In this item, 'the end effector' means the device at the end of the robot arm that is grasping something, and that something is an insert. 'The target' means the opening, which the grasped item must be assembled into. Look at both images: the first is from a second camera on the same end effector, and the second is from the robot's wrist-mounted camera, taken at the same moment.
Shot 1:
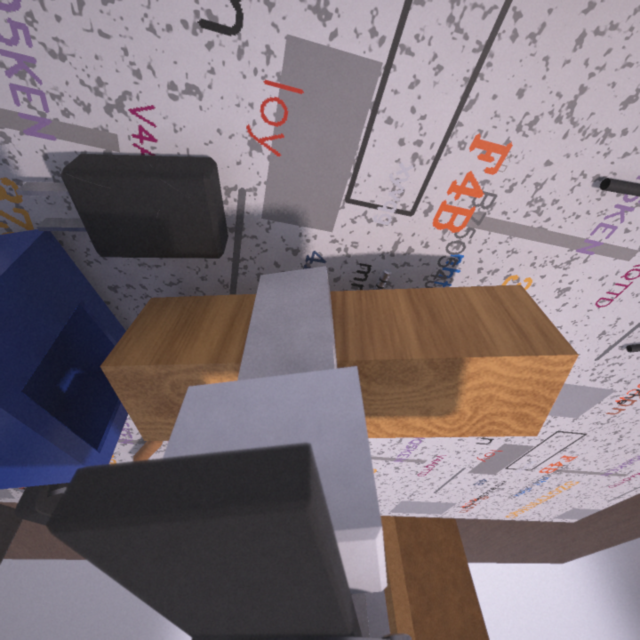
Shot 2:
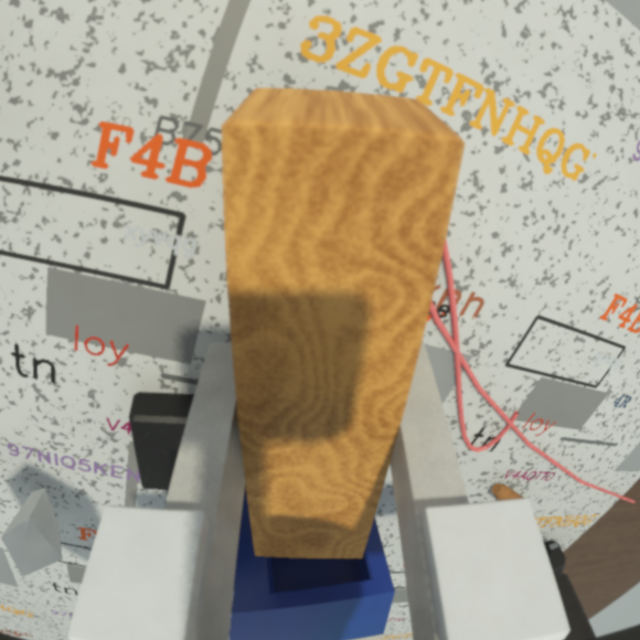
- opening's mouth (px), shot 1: (90, 376)
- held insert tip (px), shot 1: (146, 367)
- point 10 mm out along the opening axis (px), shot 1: (115, 373)
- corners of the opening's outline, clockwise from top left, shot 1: (82, 303), (134, 366), (99, 450), (24, 391)
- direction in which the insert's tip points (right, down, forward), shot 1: [-1.00, 0.03, 0.05]
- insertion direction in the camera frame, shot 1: [-0.99, 0.13, 0.07]
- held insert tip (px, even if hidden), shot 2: (308, 514)
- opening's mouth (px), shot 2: (313, 543)
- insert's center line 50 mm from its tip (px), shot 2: (314, 432)
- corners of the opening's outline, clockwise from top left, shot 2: (261, 510), (351, 498), (370, 577), (269, 591)
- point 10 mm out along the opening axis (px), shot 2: (312, 531)
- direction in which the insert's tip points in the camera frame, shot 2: [-0.08, 0.77, 0.63]
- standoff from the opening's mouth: 23 mm
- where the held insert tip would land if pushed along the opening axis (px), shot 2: (311, 542)
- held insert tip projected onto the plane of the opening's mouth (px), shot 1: (90, 374)
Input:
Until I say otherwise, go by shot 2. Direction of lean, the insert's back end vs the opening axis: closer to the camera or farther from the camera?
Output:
closer
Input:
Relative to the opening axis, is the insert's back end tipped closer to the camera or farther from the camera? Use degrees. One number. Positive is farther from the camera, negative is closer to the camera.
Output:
-3
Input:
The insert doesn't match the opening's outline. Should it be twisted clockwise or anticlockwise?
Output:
anticlockwise
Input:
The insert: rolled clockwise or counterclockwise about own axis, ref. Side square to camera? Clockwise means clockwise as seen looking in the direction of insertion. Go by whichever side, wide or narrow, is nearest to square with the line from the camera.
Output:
counterclockwise
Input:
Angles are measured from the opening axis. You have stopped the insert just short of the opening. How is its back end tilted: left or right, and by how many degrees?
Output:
Right, 5°
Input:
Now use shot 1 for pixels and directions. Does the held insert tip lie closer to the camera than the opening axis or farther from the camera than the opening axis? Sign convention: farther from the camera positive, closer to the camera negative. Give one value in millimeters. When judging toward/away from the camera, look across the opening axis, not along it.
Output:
0
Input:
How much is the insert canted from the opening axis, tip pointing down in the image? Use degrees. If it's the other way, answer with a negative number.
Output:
-5
